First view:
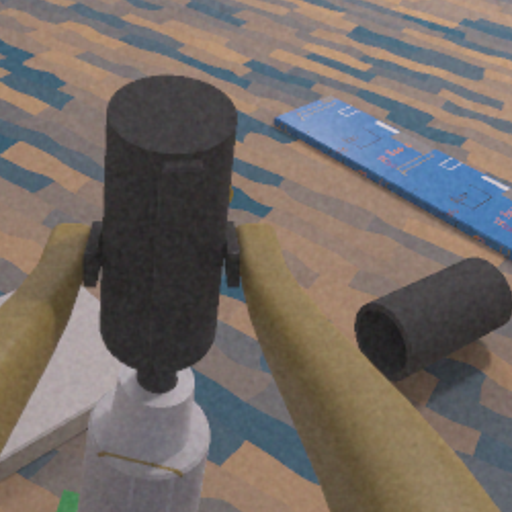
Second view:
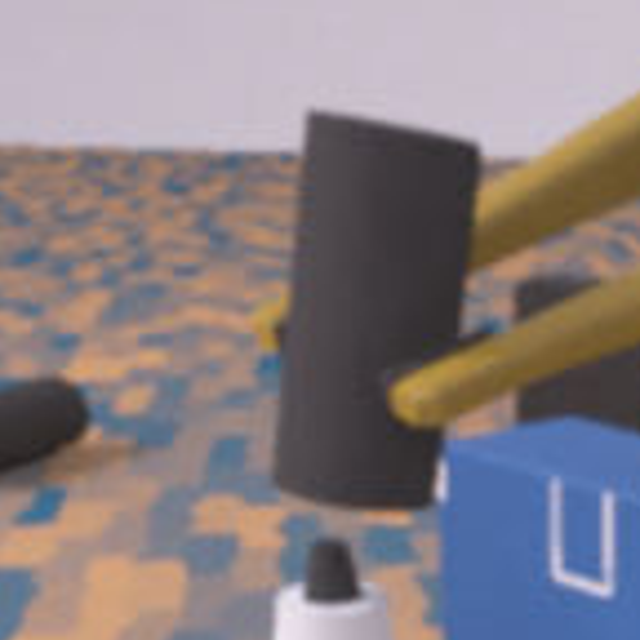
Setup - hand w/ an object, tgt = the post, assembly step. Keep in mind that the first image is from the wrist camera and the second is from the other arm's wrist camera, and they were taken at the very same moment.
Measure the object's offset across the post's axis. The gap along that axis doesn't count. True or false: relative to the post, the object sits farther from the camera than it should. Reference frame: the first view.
False
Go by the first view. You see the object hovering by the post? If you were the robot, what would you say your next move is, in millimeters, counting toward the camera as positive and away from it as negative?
-3.4 mm
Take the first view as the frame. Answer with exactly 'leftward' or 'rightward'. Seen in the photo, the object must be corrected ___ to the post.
rightward
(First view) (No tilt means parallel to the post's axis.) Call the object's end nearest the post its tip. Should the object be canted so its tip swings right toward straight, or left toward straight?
Left
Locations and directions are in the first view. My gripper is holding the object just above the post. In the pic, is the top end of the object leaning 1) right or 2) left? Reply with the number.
2
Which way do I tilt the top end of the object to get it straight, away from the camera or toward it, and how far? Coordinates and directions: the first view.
Away from the camera, 8 degrees
